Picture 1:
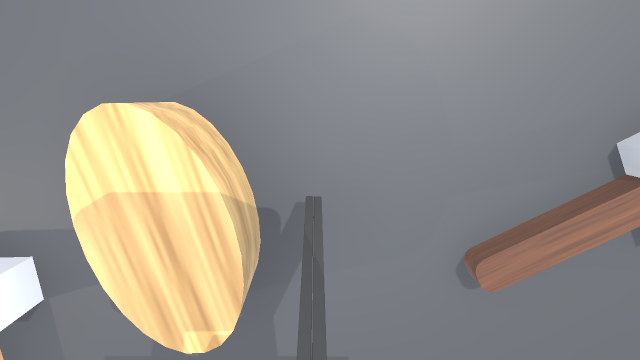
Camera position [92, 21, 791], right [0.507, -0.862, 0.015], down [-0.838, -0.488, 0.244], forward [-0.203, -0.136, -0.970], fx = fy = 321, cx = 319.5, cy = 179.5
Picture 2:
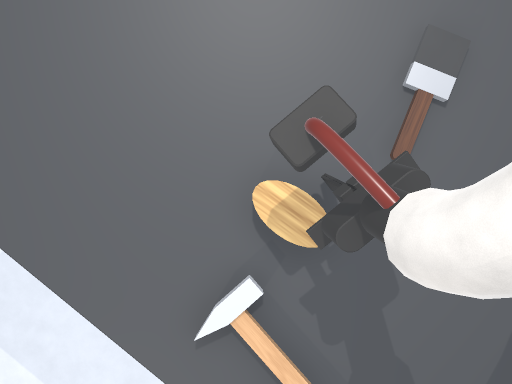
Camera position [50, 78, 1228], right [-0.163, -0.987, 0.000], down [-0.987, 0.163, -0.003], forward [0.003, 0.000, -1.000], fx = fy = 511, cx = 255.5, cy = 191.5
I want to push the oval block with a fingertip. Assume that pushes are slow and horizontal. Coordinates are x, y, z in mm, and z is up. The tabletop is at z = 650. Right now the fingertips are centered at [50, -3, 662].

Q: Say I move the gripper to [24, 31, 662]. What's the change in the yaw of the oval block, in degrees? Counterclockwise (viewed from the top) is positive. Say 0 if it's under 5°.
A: -12
